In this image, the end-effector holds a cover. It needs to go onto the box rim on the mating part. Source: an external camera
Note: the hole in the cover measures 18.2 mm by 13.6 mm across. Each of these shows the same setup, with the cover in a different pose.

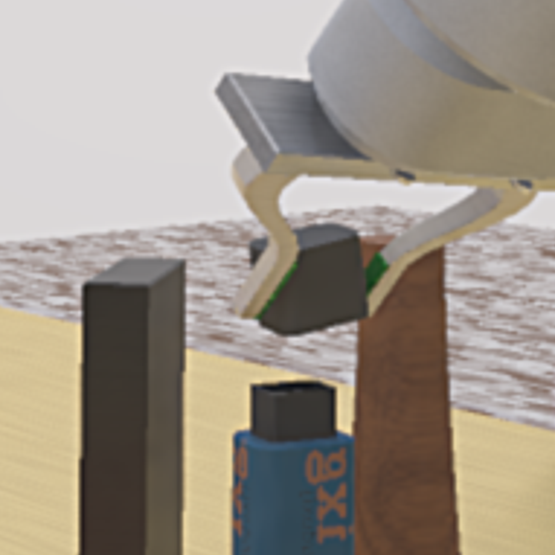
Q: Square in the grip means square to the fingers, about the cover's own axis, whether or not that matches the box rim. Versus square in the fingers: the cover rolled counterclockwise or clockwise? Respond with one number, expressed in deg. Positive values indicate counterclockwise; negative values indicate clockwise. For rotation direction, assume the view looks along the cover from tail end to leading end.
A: -15
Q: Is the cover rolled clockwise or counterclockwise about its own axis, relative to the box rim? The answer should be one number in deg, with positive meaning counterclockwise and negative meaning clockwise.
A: -1
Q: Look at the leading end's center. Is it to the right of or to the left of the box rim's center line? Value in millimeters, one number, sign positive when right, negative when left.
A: 4.3
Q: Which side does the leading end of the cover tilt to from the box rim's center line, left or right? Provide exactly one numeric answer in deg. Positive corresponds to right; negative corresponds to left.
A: 8
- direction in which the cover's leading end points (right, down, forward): [0.13, 0.99, 0.00]

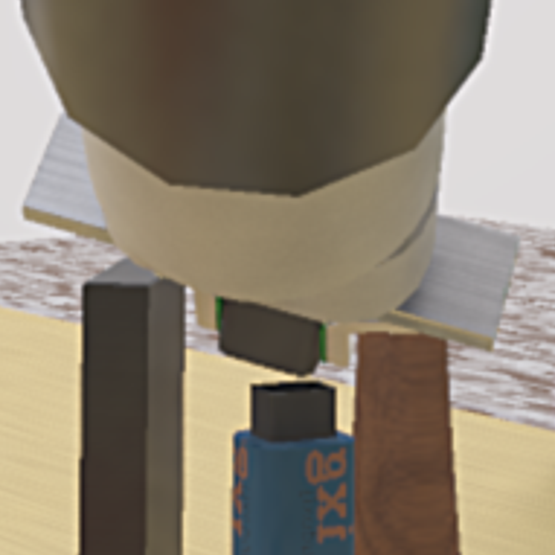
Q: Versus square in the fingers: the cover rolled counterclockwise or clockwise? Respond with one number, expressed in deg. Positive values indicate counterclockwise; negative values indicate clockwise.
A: 0
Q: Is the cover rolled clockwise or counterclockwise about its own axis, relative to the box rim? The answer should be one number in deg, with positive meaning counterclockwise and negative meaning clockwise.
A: -40
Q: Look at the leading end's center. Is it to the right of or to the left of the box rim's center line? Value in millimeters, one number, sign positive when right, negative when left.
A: -5.0
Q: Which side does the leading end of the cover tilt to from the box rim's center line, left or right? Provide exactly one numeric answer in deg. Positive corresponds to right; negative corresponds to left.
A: -10
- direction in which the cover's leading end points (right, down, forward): [-0.16, 0.97, 0.20]

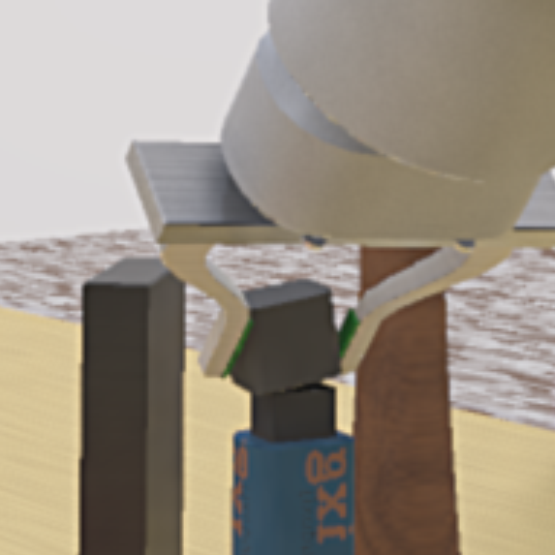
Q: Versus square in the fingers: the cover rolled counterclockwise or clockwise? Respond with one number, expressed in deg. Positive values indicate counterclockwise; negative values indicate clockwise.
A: -5
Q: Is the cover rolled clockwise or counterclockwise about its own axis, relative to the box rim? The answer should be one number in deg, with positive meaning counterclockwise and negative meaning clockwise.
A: -5
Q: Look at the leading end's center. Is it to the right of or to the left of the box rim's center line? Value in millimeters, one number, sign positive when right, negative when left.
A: -1.5
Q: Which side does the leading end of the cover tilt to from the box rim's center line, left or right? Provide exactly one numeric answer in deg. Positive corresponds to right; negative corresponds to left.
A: 8
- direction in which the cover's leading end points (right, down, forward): [0.13, 0.99, -0.04]

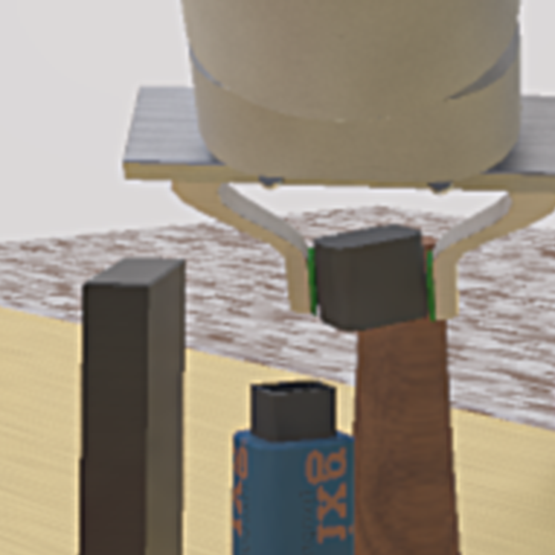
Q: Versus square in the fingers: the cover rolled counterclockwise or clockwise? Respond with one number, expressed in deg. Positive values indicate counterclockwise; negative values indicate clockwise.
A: 31
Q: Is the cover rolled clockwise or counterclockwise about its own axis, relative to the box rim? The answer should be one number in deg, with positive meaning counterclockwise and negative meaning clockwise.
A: -4
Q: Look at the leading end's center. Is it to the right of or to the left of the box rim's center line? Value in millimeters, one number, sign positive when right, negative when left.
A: 17.6
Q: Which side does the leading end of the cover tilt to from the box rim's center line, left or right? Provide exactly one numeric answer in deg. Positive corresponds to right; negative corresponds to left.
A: 7
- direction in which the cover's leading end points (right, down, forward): [0.11, 0.99, -0.06]
